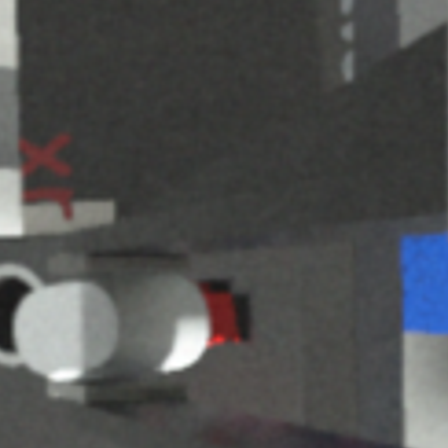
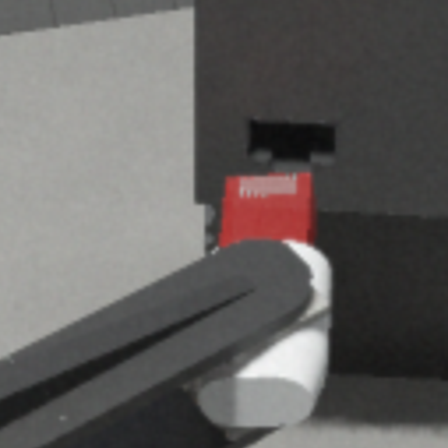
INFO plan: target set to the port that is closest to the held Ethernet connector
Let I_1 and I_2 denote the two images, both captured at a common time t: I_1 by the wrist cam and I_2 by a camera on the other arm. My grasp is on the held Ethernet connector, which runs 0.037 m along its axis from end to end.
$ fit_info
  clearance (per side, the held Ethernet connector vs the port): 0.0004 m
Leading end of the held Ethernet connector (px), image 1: (199, 321)
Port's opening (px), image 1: (214, 317)
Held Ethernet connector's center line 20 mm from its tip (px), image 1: (134, 325)
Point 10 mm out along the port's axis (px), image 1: (186, 322)
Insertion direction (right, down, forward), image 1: [0.50, -0.05, 0.87]
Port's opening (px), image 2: (291, 142)
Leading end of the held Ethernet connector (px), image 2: (272, 190)
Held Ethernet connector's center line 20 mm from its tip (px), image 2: (263, 300)
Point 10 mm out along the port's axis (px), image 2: (288, 189)
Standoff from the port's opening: 10.2 mm
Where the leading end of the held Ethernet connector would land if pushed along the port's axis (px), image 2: (275, 141)
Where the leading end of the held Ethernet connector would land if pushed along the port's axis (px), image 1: (227, 316)

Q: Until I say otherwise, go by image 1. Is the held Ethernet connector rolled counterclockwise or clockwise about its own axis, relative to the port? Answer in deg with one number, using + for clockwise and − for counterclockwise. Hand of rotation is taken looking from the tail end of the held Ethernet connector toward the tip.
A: -9

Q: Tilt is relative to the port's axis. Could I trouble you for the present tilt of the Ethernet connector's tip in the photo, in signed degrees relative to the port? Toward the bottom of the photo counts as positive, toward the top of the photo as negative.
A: +3°

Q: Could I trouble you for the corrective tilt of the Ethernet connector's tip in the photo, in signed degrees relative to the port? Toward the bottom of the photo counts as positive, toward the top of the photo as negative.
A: -3°

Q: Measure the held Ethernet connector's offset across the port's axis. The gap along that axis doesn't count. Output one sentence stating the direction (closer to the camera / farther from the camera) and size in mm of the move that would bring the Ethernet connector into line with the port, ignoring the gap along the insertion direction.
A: Move it 2.2 mm farther from the camera.

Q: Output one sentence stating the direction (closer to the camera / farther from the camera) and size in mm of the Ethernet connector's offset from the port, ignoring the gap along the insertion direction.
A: The Ethernet connector is 2.2 mm closer to the camera.

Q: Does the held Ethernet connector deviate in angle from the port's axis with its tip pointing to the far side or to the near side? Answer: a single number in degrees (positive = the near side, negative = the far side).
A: -1

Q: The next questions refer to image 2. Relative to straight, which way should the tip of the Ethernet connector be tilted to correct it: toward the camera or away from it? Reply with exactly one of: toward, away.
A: away

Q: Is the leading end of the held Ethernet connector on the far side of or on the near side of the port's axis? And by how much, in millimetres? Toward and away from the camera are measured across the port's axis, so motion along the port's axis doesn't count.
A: 0.2 mm to the far side
